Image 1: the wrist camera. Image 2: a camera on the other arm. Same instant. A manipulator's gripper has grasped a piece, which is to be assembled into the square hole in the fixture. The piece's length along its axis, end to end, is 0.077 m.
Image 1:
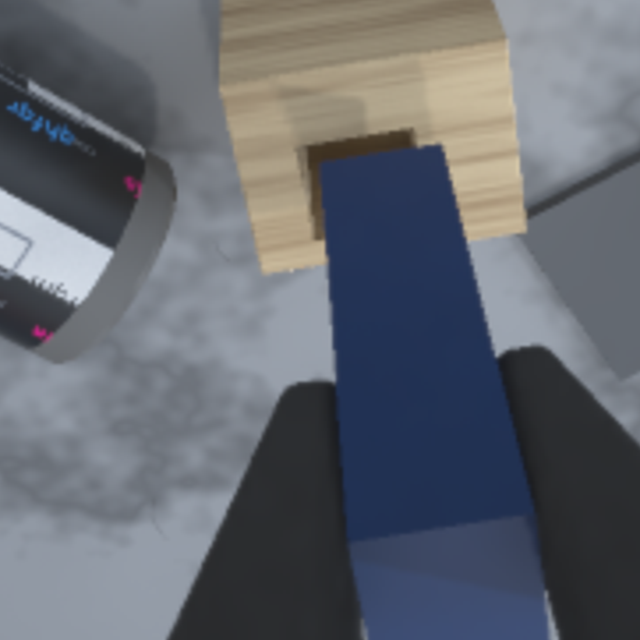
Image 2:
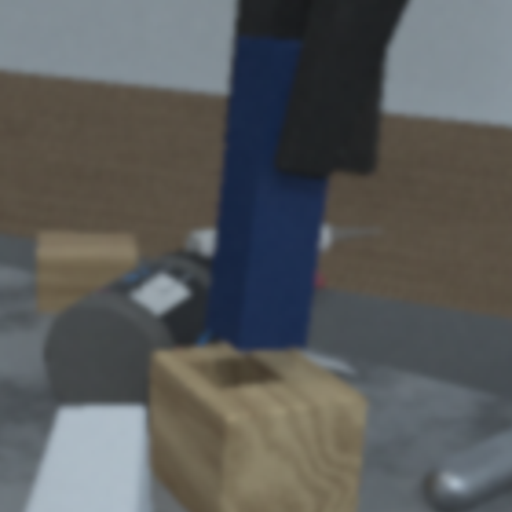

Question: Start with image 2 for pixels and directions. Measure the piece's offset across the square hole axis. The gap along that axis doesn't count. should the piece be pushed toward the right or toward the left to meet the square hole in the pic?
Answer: toward the left

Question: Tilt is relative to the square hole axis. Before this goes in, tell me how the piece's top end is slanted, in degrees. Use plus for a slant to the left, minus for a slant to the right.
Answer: -3°

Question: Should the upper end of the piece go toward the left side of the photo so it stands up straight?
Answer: Yes

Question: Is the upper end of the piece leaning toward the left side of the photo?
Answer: No

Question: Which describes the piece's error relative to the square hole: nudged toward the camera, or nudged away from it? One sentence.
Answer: It's nudged toward the camera.

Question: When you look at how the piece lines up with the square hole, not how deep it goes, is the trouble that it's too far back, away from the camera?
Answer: No

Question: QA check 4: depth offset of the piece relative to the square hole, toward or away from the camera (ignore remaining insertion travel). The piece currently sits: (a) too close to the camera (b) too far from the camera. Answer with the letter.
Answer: a

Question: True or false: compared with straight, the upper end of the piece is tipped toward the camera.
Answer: False

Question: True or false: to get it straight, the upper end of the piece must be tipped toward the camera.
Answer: True

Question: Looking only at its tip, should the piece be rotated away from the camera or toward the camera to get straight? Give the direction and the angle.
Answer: Away from the camera, 2°
